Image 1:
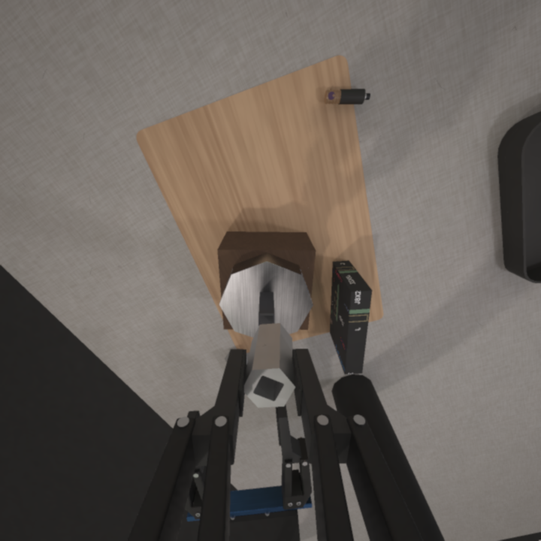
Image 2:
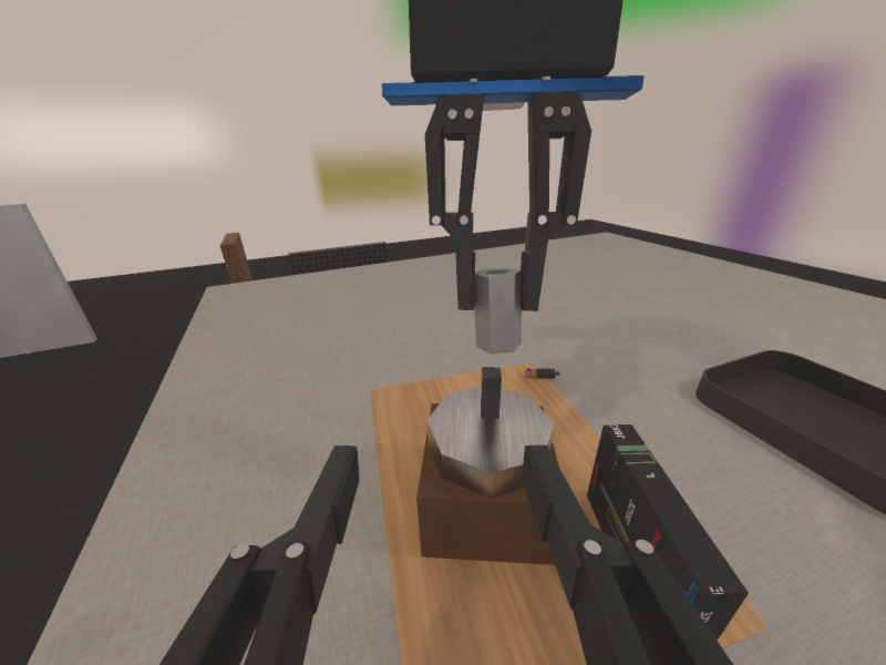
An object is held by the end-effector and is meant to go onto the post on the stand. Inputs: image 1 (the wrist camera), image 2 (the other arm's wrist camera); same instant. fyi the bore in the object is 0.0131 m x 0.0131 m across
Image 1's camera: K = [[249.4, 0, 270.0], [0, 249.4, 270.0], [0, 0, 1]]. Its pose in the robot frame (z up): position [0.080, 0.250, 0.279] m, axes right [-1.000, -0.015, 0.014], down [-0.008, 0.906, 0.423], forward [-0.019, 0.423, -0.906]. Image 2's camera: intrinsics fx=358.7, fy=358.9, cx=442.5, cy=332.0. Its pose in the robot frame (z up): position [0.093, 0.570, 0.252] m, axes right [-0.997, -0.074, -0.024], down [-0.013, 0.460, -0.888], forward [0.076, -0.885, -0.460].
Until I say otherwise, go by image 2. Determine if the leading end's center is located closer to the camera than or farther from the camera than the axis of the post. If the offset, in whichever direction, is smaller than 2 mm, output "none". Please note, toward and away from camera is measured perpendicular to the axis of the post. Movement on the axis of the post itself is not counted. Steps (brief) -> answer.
Image 2: leading end at [498, 345], post at [491, 371]
Image 1: leading end at [271, 339], post at [266, 320]
Let g be the gap along the axis, d the offset away from image 2's camera, and s the offset to the right in image 2
s ≈ 3.9 mm
In image 2 it looks 16.4 mm out along the axis: 0.83 g + 0.55 d - 0.01 s = 16.4
In image 1 it looks 12.7 mm out along the axis: 0.59 g - 0.8 d + 0.07 s = 12.7
Solving: g = 20.2 mm, d = -0.6 mm
So: none
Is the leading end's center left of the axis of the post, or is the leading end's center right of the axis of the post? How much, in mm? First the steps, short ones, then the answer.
Leading end at [498, 345], post at [491, 371]
Gap along the axis ≈ 20.1 mm
Pushed straight on, it lands at [497, 372]
Its miss has a component of 5.9 px right
Scale that way ≈ 1.53 px/mm
Offset = 5.9 / 1.53 = 3.9 mm
So: 3.9 mm right
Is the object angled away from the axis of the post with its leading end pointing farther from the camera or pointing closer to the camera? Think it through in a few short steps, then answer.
Leading end at [498, 345]
30 mm back along its center line: [497, 299]
If it were straight, that would be at [501, 301]
The difference has a component of 2.4 px farther from the camera
At about 0.63 px/mm, that's 2.4 / 0.63 = 3.8 mm
Its tail end leans asin(3.8 / 30) = 7° that way, so its leading end points closer to the camera
So: closer
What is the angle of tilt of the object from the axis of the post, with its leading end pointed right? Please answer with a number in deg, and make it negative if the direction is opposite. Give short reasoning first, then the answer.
Leading end at [498, 345]
30 mm back along its center line: [497, 299]
If it were straight, that would be at [501, 301]
The difference has a component of 3.6 px left
At about 1.68 px/mm, that's 3.6 / 1.68 = 2.1 mm
Its tail end leans asin(2.1 / 30) = 4° that way, so its leading end points right
So: 4
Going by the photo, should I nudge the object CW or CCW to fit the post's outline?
Nudge it 23° CCW.
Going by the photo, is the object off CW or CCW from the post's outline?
It's off 23° CW.
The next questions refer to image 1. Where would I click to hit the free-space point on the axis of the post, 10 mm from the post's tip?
[266, 329]
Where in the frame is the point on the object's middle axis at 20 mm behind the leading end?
[270, 356]
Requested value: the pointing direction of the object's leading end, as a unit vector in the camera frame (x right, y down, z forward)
[0.05, -0.30, 0.95]
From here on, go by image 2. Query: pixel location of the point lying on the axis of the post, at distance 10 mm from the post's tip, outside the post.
[492, 358]
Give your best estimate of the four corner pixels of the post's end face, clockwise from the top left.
[483, 366], [499, 367], [500, 375], [483, 375]
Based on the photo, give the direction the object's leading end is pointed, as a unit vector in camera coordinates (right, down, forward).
[0.07, 0.94, 0.34]
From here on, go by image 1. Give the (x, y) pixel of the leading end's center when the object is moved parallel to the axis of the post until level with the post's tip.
[271, 321]
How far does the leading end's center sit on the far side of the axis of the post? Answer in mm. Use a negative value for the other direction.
1.0
